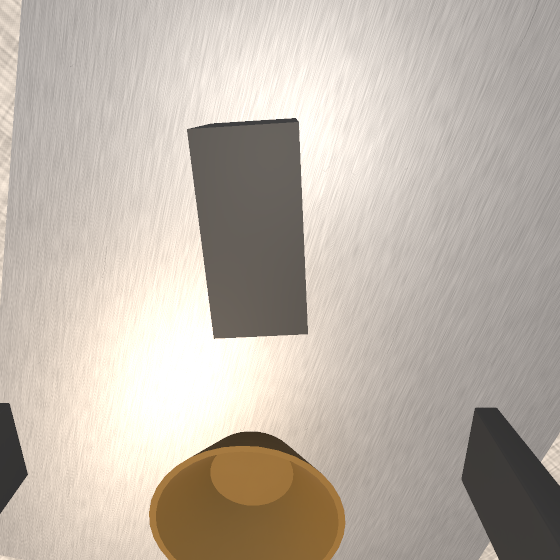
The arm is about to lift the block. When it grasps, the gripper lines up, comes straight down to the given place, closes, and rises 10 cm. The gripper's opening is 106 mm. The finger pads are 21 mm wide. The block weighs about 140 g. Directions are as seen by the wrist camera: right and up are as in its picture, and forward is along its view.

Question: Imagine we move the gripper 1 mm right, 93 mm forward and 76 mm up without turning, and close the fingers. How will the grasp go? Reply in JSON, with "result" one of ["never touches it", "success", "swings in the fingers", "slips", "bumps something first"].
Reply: {"result": "success"}
